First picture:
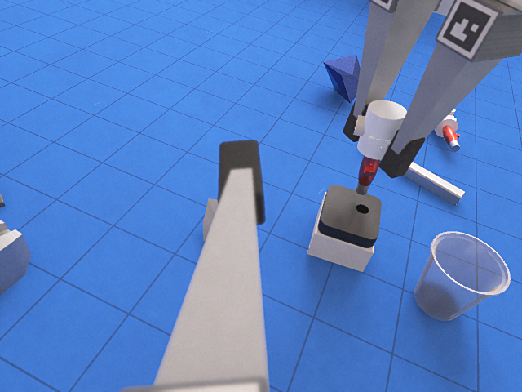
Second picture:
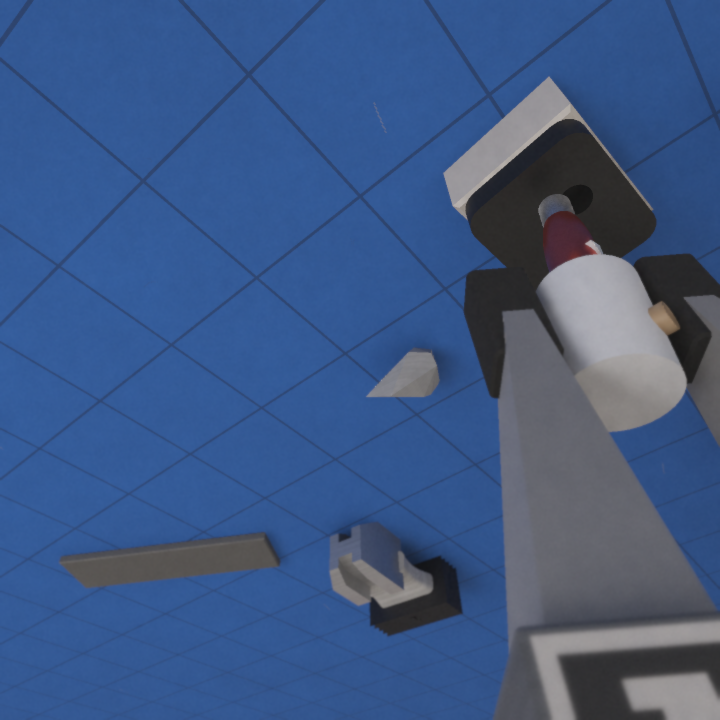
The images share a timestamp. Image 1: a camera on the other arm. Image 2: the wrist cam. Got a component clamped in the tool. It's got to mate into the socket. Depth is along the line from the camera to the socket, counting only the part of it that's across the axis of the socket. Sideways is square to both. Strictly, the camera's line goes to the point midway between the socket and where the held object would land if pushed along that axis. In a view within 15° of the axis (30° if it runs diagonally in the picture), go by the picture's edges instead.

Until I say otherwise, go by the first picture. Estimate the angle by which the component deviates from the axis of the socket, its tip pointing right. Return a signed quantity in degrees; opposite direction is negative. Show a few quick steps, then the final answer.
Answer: Tip at (361, 191)
50 mm back along its center line: (387, 111)
If it were straight, that would be at (396, 113)
The difference has a component of 9.3 px left
At about 2.22 px/mm, that's 9.3 / 2.22 = 4.2 mm
Its tail end leans asin(4.2 / 50) = 5° that way, so its tip points right
Answer: 5
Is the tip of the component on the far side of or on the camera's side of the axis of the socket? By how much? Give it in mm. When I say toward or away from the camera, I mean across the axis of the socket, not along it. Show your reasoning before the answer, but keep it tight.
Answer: The first picture: tip at (361, 191), socket at (362, 209)
The second picture: tip at (554, 207), socket at (576, 200)
Let g be the gap along the axis, d the offset away from the first picture's camera, and s the offset to the right in the first picture
s ≈ -4.5 mm
In the first picture it looks 8.6 mm out along the axis: 0.76 g + 0.65 d + 0.01 s = 8.6
In the second picture it looks -1.2 mm out along the axis: 0.56 g - 0.83 d + 0.04 s = -1.2
Solving: g = 6.5 mm, d = 5.6 mm
Answer: far side, 5.6 mm
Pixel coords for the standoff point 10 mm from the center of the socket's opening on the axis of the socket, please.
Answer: (368, 196)
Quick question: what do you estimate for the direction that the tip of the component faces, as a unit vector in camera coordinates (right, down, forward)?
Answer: [-0.05, 0.74, 0.67]
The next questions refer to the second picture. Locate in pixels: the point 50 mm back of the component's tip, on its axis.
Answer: (619, 390)
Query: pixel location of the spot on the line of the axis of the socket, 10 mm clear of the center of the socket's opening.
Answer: (590, 223)
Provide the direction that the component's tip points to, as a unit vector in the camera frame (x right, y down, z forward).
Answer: [0.04, -0.72, 0.69]
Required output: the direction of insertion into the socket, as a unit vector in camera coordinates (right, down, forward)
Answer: [-0.02, -0.68, 0.74]
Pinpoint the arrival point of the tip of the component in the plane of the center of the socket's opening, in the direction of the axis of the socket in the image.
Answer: (546, 192)
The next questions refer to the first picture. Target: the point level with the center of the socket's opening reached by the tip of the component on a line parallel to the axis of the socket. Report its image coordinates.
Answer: (357, 199)
